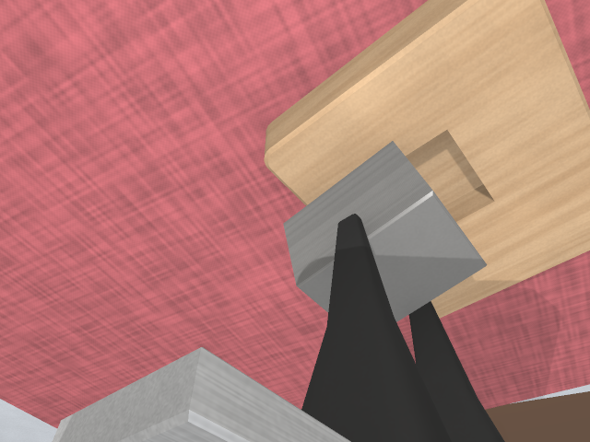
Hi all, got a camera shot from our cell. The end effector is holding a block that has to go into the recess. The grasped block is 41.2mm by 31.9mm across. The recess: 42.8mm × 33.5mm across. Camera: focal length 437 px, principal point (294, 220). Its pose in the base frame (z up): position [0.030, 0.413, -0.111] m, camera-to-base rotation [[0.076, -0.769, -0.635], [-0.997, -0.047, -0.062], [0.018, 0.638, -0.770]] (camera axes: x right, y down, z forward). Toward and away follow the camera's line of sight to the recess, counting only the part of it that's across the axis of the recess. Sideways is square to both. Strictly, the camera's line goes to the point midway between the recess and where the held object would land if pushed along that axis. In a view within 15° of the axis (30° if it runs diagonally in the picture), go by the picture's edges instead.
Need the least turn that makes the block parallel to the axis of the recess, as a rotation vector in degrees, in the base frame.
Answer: [-7, -6, 0]
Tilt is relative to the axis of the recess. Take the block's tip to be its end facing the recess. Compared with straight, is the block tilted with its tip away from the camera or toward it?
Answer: It's tilted with its tip away from the camera.
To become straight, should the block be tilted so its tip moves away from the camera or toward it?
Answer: It should be tilted so its tip moves toward the camera.
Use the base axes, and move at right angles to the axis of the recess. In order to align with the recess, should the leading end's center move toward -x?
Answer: No
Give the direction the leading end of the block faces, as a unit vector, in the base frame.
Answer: [-0.11, 0.11, -0.99]
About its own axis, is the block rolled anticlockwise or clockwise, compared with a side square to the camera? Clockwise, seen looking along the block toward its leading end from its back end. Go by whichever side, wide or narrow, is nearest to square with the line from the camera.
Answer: Anticlockwise
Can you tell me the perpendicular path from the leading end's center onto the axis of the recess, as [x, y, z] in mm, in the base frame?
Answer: [2.9, -15.3, 0.0]
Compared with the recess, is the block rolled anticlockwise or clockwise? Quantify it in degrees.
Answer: Clockwise, 1°
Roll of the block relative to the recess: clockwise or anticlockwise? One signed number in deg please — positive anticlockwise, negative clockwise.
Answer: -1
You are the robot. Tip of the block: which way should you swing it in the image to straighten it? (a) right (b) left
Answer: a
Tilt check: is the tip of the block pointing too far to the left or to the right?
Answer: left
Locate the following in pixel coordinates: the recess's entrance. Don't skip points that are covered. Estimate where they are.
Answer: (410, 203)
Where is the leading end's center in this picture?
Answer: (363, 214)
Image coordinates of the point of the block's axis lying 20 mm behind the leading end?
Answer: (382, 252)
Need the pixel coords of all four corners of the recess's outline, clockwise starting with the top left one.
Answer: (326, 206), (447, 129), (494, 201), (382, 262)
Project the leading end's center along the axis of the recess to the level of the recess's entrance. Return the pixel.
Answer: (362, 208)
